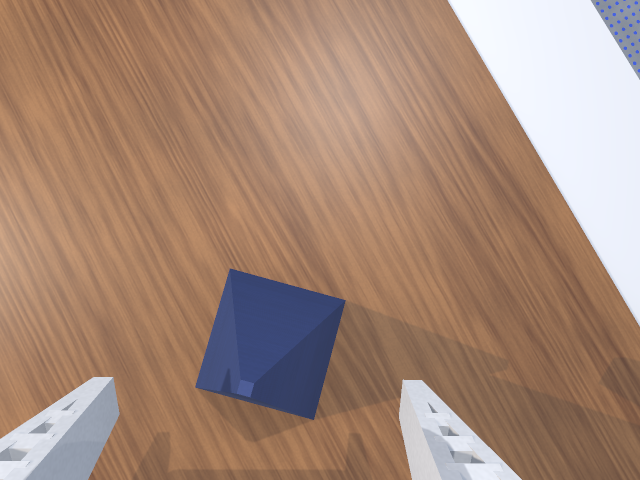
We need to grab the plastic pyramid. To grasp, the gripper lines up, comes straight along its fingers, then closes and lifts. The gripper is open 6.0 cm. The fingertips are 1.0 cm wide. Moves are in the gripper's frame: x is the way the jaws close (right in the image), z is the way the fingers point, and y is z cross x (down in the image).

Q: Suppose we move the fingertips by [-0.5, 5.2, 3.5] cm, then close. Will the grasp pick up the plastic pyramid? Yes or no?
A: No

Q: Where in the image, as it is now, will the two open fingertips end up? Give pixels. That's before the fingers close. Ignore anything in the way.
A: [168, 452] and [351, 453]

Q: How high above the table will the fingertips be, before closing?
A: 1.0 cm
